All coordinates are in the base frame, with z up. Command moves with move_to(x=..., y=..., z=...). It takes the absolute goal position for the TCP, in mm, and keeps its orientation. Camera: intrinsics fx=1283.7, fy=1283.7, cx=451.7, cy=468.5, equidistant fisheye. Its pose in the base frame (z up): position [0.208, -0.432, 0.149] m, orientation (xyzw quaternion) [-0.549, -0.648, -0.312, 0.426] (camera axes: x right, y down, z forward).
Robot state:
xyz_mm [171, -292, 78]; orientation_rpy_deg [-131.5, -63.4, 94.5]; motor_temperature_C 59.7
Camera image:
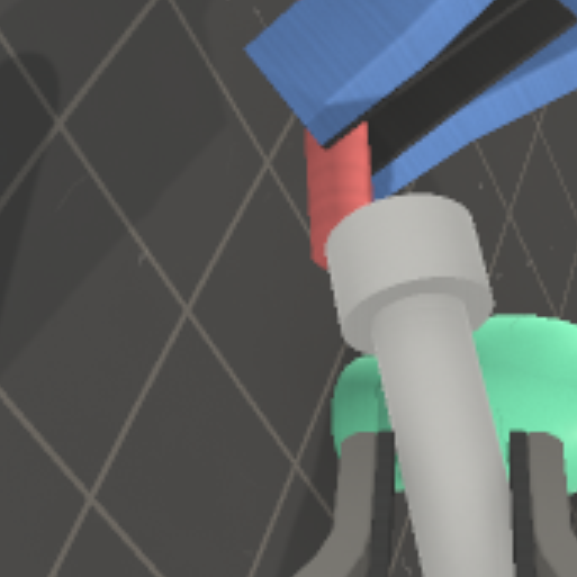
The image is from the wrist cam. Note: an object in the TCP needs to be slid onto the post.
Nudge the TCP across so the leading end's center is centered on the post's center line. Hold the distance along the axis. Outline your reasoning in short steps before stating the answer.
Now at [171, -292, 78]
Move by [2, 4, -11]
x: 171 + 2 = 173
y: -292 + 4 = -288
z: 78 - 11 = 67
Final answer: move_to(x=173, y=-288, z=67)
